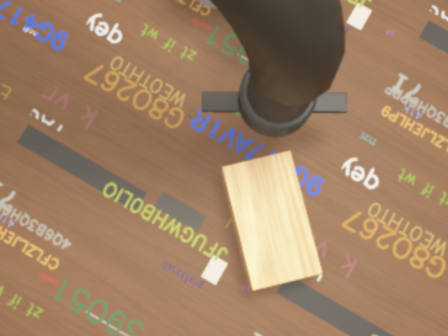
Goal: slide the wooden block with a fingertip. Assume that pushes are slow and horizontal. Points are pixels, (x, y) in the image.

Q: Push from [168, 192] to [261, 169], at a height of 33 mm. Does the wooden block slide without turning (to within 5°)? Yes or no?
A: No

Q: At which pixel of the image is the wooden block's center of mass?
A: [269, 221]

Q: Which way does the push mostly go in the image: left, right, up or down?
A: right
